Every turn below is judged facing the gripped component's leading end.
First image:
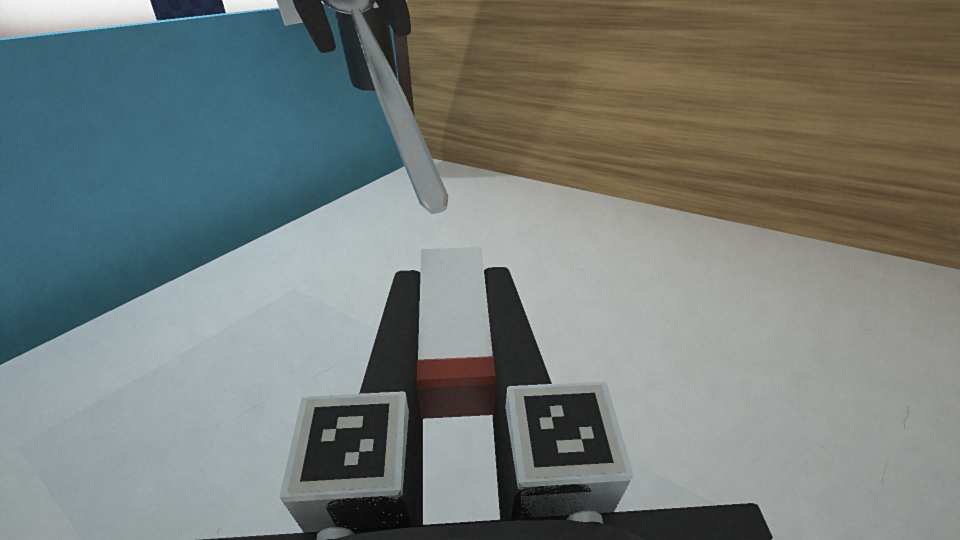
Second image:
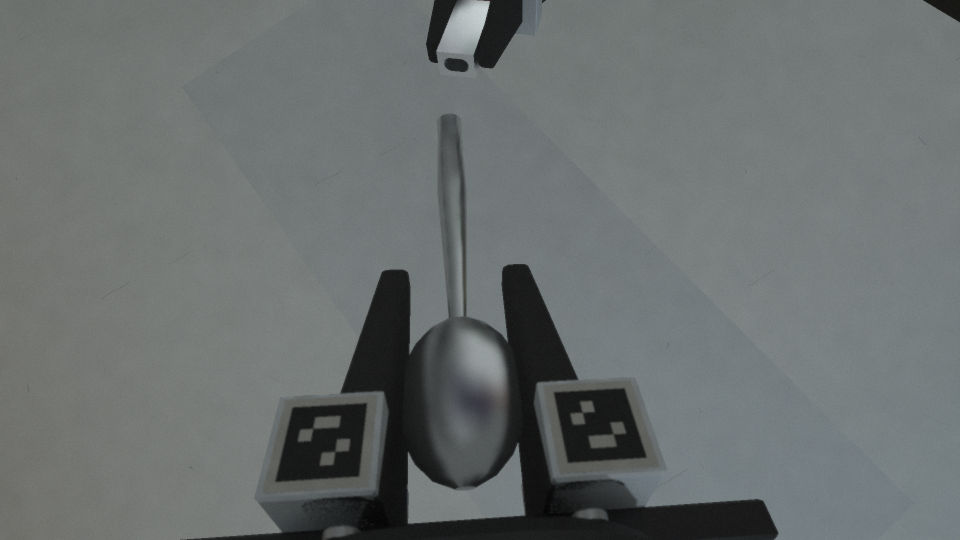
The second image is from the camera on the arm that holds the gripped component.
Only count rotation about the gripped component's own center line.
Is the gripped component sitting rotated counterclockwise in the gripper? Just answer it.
no

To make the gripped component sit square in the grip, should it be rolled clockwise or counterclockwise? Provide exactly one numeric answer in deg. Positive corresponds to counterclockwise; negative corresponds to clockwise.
5
